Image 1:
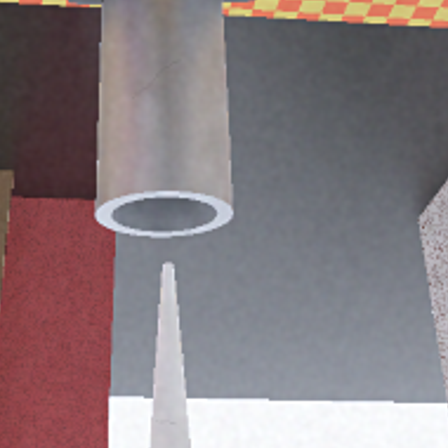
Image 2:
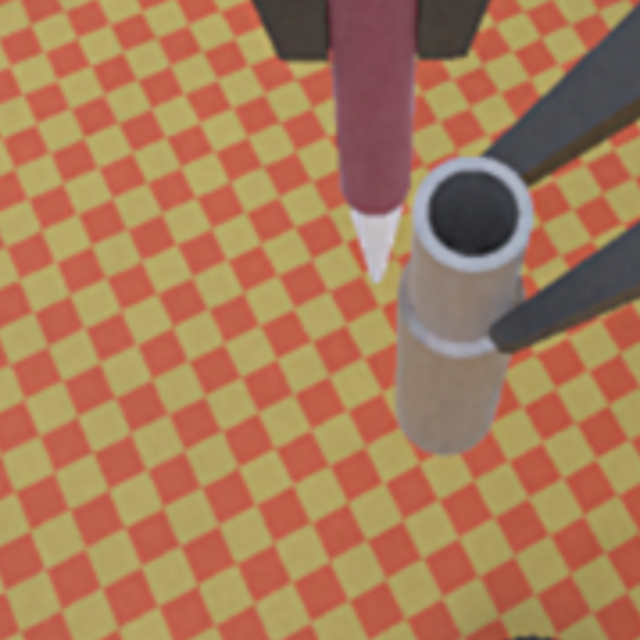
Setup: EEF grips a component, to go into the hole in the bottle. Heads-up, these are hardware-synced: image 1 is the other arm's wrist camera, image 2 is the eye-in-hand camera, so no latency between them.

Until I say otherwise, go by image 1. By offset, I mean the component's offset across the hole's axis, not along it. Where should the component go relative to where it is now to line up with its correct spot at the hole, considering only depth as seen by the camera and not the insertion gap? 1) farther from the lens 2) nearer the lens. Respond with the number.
2

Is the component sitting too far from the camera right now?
Yes
